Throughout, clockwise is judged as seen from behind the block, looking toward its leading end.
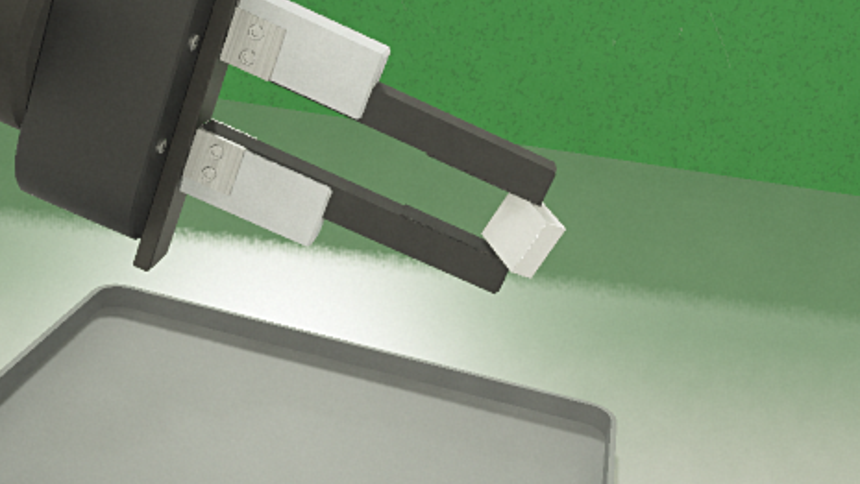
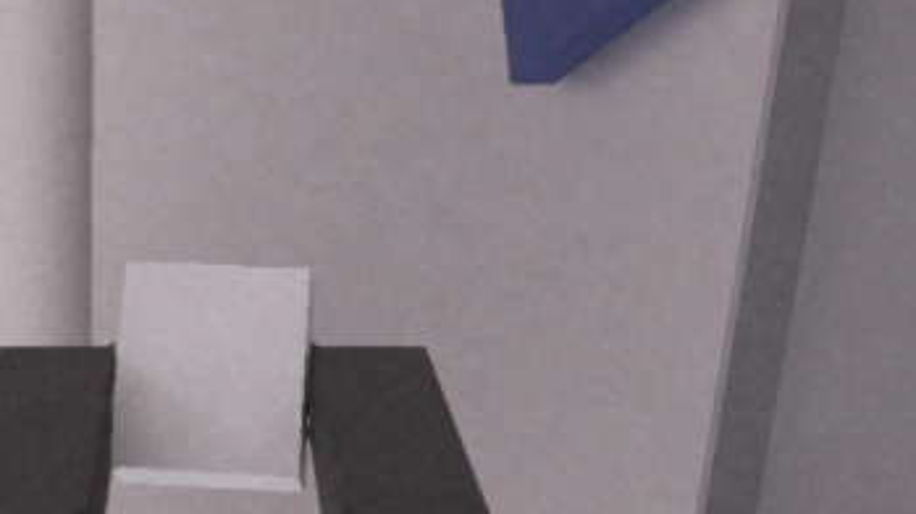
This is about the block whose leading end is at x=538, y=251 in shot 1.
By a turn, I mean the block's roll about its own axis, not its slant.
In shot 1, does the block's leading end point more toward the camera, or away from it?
toward
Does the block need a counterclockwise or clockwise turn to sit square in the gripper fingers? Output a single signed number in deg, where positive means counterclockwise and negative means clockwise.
-8
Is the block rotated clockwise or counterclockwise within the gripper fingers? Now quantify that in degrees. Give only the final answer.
8° counterclockwise
